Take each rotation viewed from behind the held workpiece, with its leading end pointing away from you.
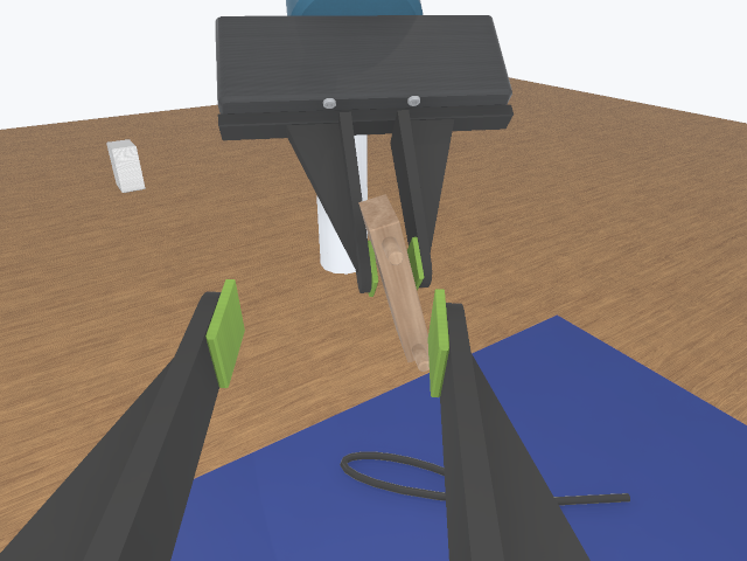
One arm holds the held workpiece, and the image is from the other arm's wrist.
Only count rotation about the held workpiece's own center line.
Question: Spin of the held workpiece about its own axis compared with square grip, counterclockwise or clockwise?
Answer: Clockwise
